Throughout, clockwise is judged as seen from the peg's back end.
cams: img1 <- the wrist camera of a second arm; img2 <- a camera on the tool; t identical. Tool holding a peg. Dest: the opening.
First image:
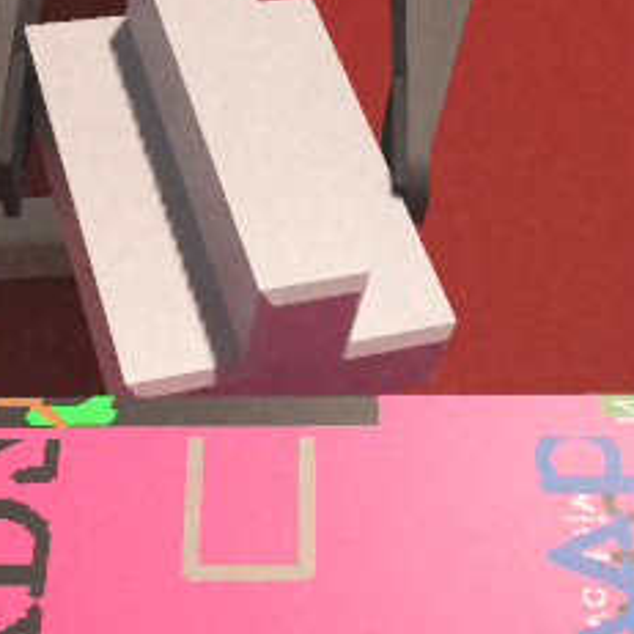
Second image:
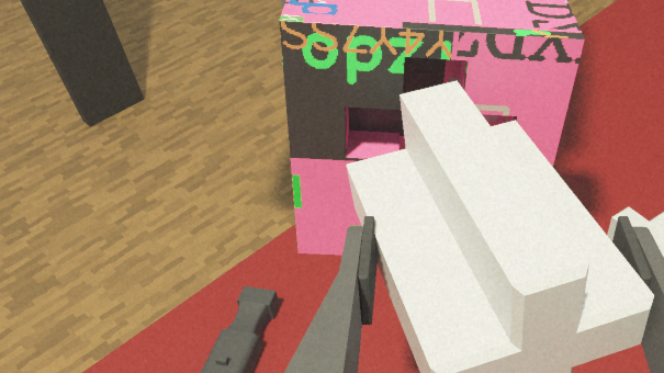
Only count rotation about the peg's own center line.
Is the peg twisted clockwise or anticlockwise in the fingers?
anticlockwise

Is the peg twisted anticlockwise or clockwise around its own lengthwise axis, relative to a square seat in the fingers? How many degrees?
anticlockwise, 4.5°
